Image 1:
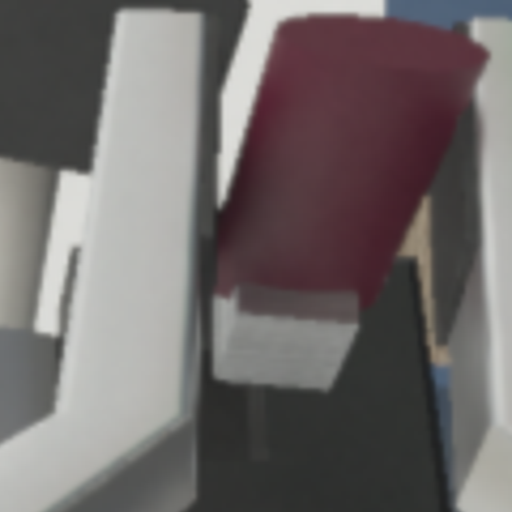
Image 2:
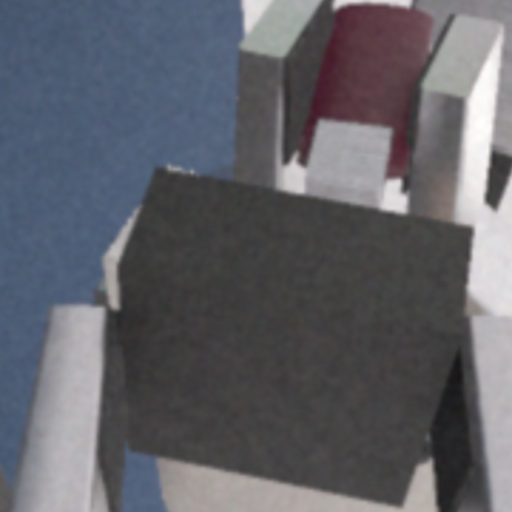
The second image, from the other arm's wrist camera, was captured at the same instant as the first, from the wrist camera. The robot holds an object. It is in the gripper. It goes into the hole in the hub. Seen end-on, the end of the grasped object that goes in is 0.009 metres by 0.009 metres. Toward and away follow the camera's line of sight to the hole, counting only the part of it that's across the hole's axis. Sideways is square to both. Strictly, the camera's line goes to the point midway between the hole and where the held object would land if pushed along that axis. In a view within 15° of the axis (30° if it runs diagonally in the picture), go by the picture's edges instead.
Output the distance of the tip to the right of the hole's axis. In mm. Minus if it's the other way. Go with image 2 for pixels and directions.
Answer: -2.7
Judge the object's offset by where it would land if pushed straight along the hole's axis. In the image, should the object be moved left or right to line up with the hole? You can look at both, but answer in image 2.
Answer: Right
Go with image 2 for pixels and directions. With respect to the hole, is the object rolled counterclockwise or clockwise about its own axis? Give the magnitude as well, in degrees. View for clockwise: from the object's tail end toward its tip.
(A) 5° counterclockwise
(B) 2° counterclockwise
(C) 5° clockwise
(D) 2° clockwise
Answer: C
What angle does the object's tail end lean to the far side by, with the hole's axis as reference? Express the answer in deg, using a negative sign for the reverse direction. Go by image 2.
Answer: -6
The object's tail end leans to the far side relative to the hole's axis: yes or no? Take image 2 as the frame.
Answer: No
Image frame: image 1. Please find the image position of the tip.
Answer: (270, 337)
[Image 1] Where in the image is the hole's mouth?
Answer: (206, 404)
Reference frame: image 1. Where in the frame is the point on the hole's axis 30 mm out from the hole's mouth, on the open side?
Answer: (278, 243)
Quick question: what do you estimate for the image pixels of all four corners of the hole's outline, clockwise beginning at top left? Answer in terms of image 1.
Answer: (146, 348), (260, 350), (268, 461), (149, 460)
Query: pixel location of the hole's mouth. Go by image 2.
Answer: (344, 299)
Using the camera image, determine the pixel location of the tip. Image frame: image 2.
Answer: (340, 210)
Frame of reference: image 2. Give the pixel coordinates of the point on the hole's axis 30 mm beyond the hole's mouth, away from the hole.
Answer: (380, 132)
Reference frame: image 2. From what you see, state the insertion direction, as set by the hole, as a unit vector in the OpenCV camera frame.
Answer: [-0.21, 0.79, -0.58]
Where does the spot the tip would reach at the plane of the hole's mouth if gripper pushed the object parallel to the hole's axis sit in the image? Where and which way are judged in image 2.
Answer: (320, 295)
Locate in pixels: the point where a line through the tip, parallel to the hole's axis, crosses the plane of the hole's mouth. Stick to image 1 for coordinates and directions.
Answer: (237, 405)
